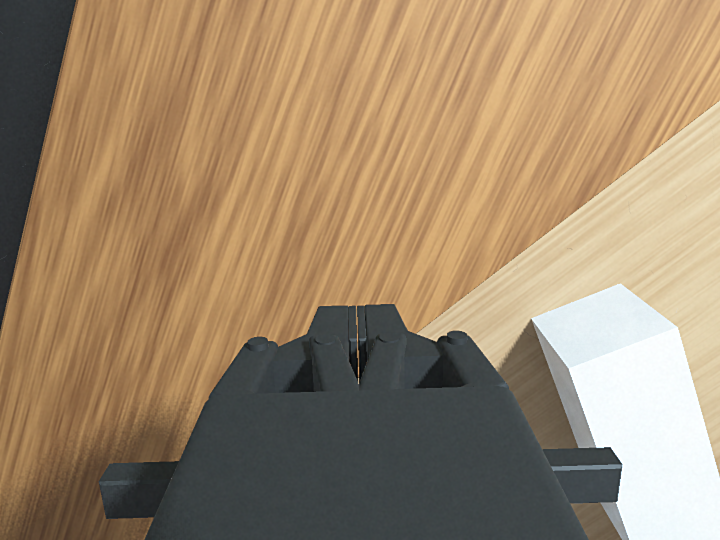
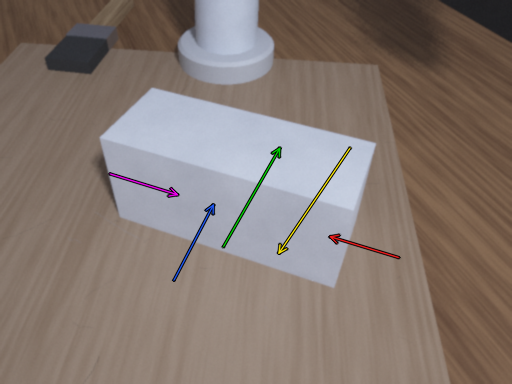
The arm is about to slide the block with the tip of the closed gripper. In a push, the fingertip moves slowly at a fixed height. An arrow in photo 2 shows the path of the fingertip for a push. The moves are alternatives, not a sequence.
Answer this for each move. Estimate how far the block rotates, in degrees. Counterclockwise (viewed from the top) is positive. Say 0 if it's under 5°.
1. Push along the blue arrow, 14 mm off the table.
-22
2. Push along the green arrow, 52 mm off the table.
39
